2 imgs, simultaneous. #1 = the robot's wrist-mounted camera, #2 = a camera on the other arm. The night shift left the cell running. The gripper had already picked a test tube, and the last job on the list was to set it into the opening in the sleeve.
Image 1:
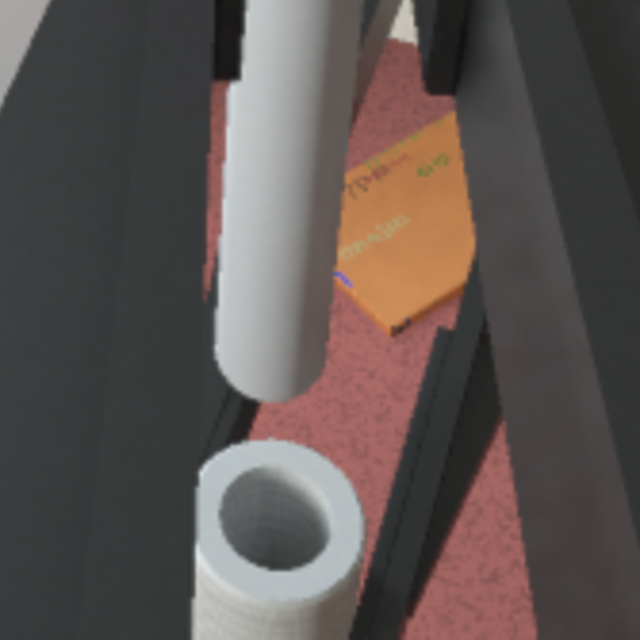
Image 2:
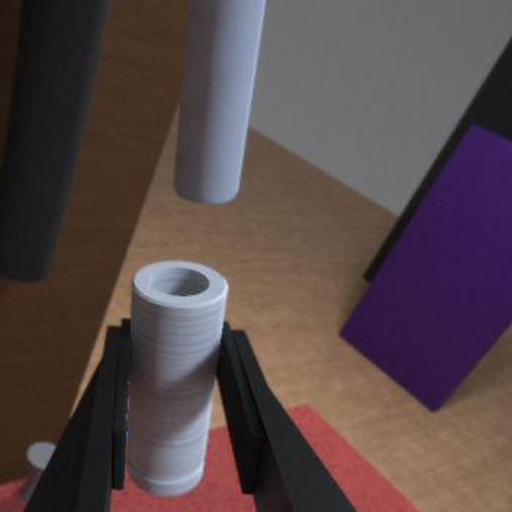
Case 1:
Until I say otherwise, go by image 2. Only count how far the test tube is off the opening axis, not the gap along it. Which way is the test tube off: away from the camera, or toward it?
toward

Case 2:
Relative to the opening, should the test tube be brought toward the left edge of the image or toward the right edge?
It should be brought toward the left edge.

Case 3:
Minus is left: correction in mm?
-3 mm

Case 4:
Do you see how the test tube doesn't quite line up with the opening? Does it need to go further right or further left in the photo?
It needs to go further left.
